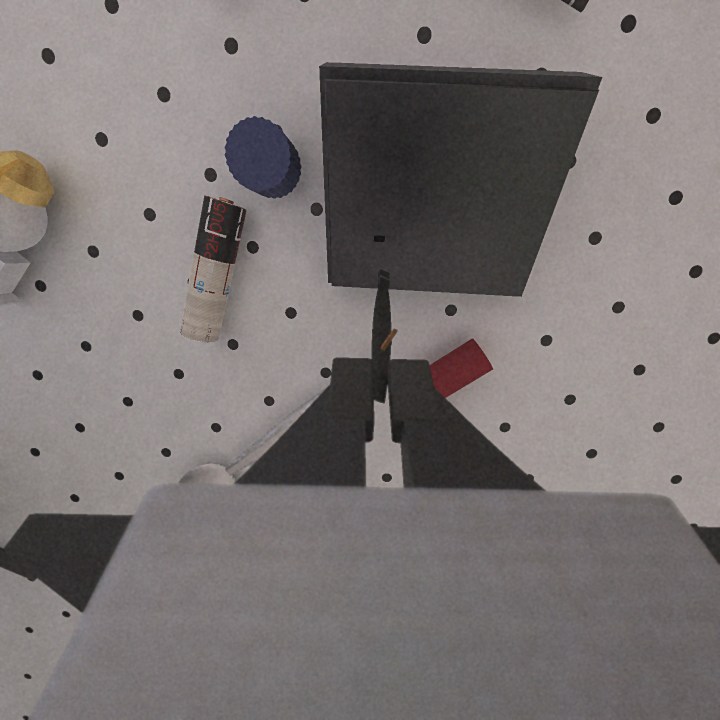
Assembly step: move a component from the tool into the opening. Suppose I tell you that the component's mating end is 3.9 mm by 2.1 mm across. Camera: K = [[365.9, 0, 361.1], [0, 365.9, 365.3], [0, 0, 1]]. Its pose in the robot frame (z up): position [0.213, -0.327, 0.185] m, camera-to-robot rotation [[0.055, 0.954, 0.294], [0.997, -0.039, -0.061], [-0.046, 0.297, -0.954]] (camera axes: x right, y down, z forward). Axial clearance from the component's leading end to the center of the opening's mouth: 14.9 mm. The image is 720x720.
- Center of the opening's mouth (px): (379, 238)
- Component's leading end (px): (383, 273)
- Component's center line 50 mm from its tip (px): (380, 358)
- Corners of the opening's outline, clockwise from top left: (373, 235), (385, 235), (384, 242), (373, 241)
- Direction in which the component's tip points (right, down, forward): [0.06, -0.68, 0.73]
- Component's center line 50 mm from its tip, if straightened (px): (380, 357)
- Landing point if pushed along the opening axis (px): (384, 255)

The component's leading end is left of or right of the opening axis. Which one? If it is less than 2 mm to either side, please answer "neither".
Right

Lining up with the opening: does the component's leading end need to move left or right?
Left

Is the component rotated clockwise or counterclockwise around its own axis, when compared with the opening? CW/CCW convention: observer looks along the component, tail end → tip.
Clockwise

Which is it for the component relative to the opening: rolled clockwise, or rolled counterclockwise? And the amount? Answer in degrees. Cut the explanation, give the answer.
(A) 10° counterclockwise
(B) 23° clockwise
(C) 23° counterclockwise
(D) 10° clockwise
B

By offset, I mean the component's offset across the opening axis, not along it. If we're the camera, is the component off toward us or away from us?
away from us

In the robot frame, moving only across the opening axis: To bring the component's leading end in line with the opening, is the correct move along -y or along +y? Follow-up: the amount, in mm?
-y, 2 mm

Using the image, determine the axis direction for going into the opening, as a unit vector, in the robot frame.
[-0.43, 0.05, -0.90]

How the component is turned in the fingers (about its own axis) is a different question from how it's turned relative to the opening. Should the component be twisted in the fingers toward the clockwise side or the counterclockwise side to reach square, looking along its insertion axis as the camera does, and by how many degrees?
the counterclockwise side, 23 degrees

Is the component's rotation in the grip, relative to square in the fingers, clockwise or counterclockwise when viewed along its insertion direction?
Clockwise

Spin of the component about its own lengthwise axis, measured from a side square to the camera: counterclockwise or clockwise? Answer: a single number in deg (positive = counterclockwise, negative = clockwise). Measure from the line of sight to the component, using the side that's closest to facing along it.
-25

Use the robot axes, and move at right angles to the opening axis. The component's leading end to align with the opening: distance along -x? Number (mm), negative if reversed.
7

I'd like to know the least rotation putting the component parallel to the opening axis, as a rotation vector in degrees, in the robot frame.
[0, 0, 0]

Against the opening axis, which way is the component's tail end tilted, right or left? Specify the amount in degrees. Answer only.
0°
